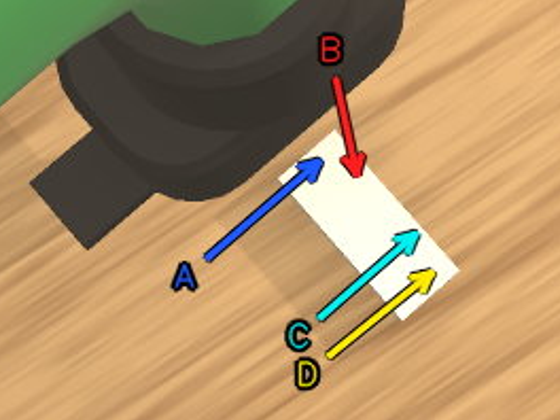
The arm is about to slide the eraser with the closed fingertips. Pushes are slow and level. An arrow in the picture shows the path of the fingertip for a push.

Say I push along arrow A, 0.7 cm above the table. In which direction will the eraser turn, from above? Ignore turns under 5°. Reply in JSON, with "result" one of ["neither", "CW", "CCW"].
{"result": "CW"}
